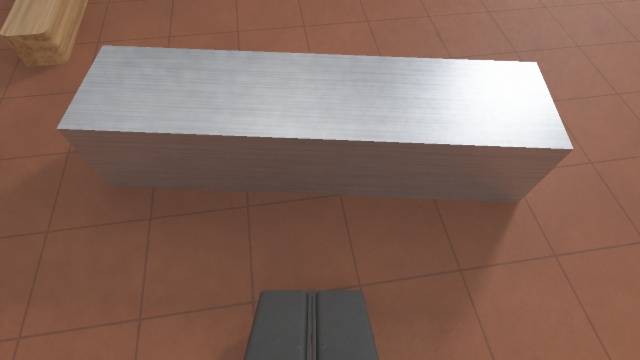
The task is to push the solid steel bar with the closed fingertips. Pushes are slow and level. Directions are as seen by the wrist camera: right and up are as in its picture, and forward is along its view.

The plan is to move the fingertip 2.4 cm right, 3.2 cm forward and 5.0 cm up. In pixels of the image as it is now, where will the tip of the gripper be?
[378, 141]

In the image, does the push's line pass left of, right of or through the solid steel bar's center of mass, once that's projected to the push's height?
Right of it

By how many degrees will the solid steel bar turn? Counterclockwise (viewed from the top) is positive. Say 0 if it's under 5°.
18

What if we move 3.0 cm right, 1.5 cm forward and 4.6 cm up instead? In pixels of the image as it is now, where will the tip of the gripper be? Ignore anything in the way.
[405, 147]
